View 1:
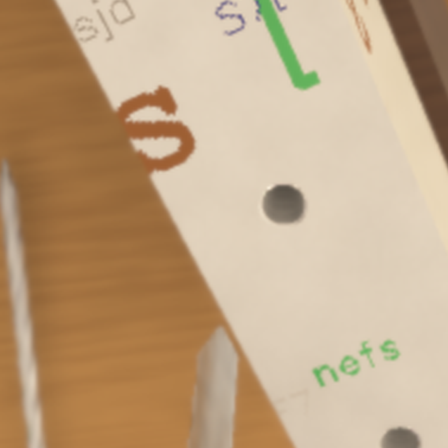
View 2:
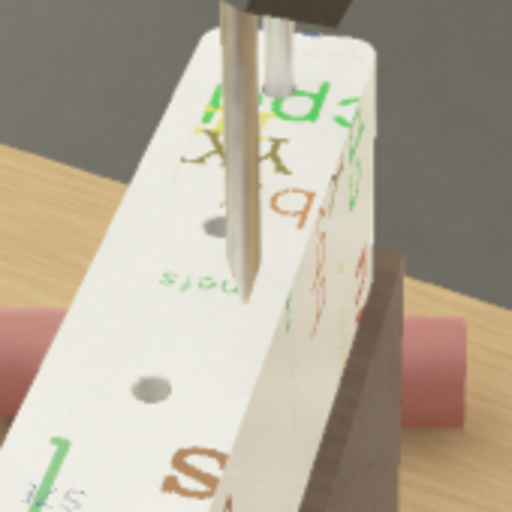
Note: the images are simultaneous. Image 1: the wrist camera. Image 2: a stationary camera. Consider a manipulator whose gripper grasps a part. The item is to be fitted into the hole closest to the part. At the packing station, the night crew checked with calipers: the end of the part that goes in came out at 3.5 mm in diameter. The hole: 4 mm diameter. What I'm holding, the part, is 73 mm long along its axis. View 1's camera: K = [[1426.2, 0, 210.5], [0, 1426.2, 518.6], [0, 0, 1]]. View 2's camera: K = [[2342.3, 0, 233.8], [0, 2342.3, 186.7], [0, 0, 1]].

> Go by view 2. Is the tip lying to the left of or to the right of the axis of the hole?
Right
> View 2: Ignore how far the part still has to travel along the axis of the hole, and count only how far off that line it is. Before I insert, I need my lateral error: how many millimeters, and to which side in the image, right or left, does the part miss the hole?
10 mm, right
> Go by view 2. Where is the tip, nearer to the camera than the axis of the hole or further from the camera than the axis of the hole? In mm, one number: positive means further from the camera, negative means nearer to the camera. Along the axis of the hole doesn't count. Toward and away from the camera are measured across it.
3
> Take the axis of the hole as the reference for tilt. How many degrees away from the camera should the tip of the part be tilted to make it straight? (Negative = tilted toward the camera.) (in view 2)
1.7°
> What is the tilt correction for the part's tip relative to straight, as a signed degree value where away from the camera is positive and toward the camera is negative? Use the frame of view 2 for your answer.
+1.7°
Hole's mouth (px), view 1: (283, 205)
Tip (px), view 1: (220, 328)
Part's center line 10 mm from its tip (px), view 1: (215, 386)
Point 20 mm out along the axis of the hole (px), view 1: (276, 306)
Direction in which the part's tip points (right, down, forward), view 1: [0.05, -0.61, 0.79]
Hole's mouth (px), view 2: (152, 388)
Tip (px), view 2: (245, 302)
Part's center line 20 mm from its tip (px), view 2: (241, 133)
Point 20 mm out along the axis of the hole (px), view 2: (143, 228)
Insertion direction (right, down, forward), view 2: [0.02, 0.82, 0.57]
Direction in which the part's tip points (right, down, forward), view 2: [0.02, 0.84, 0.55]
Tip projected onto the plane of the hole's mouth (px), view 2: (247, 367)
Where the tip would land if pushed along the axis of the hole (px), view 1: (225, 287)
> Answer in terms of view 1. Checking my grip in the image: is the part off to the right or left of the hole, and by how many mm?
Left, 5 mm
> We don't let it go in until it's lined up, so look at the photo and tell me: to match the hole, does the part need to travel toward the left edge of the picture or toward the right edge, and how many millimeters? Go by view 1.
Toward the right edge, 5 mm
